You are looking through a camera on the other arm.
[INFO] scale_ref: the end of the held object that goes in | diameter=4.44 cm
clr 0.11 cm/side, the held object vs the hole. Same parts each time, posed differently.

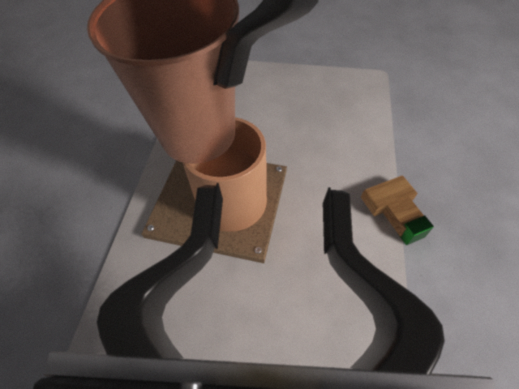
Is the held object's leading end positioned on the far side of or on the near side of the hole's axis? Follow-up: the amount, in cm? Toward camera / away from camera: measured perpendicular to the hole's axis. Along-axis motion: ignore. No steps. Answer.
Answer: 0.70 cm to the far side
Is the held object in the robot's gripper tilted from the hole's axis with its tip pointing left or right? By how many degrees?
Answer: 1° right
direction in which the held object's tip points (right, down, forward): [0.04, 0.53, 0.85]
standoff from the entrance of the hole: 0.70 cm

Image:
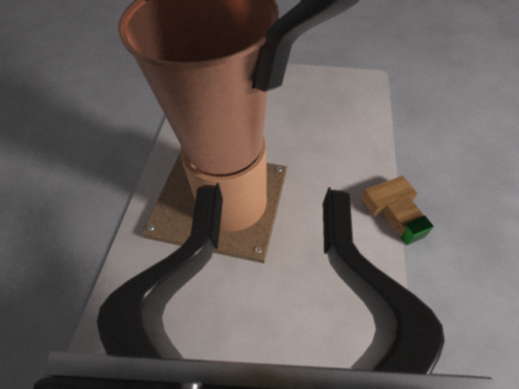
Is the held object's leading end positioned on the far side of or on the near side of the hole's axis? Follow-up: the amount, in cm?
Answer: 0.73 cm to the near side
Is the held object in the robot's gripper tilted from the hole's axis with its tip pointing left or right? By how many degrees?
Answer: 1° right
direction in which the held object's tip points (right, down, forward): [0.05, 0.56, 0.83]
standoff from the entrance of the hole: 1.06 cm

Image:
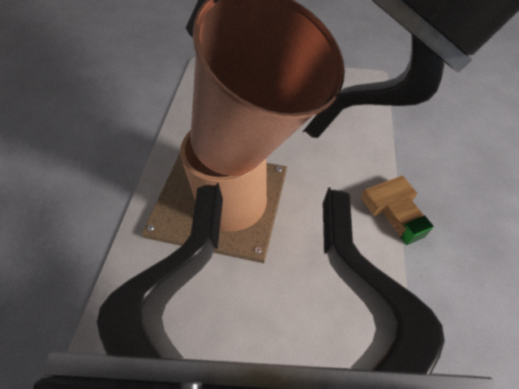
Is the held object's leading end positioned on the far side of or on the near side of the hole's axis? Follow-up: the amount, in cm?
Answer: 0.45 cm to the near side
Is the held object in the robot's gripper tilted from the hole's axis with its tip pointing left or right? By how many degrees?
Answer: 18° left
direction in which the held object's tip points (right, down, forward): [-0.32, 0.36, 0.88]
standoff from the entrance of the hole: 0.88 cm

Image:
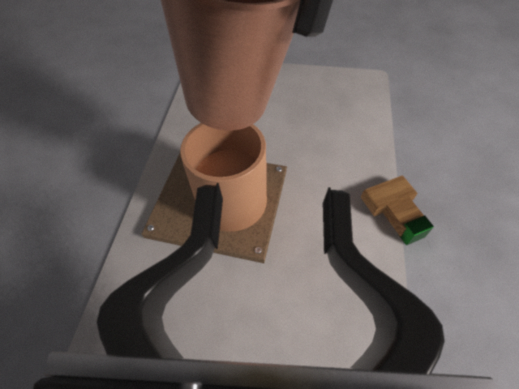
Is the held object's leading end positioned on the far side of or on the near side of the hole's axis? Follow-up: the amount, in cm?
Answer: 0.67 cm to the far side
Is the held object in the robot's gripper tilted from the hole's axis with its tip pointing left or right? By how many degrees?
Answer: 8° left
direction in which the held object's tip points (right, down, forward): [-0.13, 0.47, 0.87]
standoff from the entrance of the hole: 3.06 cm

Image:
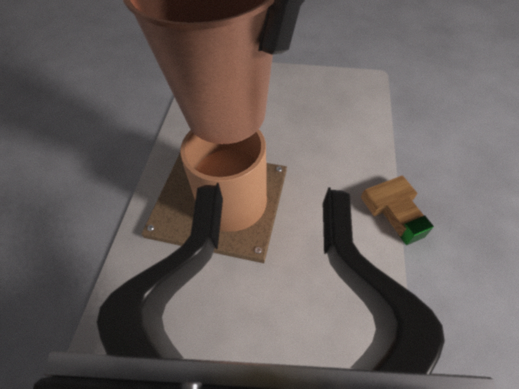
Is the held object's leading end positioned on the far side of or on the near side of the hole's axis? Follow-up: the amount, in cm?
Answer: 0.42 cm to the far side
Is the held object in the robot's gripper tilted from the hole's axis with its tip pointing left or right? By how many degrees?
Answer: 1° right
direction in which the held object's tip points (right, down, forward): [0.03, 0.51, 0.86]
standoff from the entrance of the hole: 2.23 cm

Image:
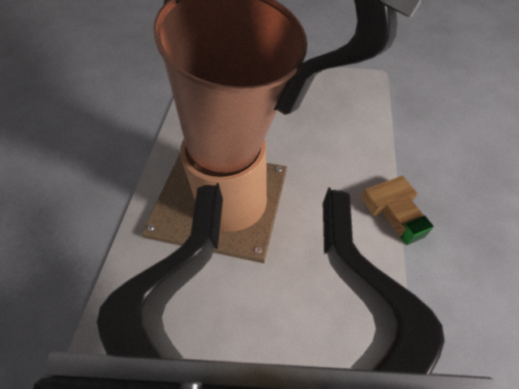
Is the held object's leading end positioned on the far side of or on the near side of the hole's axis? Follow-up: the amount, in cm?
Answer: 0.02 cm to the far side
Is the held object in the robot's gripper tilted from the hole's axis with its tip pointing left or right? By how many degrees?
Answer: 9° left
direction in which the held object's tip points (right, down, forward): [-0.15, 0.47, 0.87]
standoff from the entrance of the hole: 0.44 cm

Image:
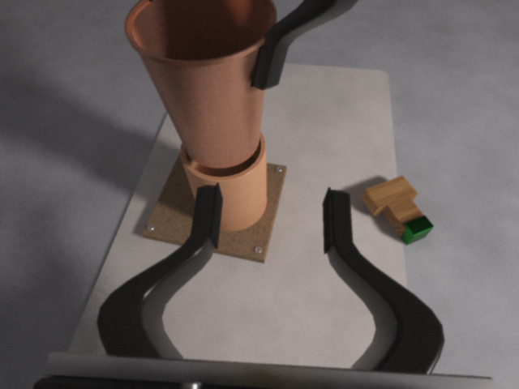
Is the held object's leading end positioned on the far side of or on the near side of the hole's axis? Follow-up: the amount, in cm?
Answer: 0.02 cm to the far side
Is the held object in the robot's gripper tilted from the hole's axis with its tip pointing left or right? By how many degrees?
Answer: 0°
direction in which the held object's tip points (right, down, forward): [0.03, 0.56, 0.83]
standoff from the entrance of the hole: 0.63 cm

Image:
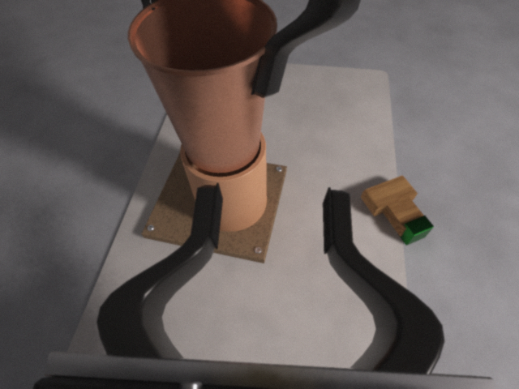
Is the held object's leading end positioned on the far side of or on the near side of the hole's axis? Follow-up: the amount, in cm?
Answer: 0.00 cm
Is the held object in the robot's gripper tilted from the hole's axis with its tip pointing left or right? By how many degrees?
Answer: 0°
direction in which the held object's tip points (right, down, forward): [0.02, 0.55, 0.83]
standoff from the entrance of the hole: 0.25 cm
